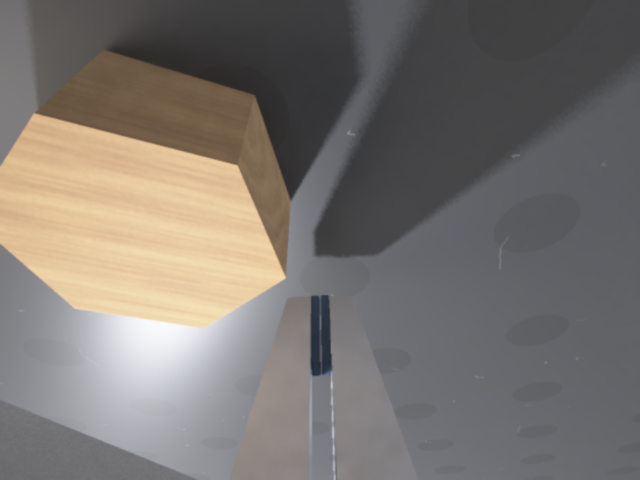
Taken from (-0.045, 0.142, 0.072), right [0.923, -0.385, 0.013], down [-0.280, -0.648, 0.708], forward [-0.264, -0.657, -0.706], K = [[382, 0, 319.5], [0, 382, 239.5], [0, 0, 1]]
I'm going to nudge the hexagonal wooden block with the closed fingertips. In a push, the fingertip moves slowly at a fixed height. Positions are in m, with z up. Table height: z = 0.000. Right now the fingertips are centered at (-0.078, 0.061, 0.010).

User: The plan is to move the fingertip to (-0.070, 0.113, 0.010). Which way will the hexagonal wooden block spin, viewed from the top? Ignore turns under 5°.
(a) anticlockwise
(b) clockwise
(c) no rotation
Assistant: a

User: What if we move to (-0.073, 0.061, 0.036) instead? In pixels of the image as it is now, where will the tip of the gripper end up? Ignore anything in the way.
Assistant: (344, 394)
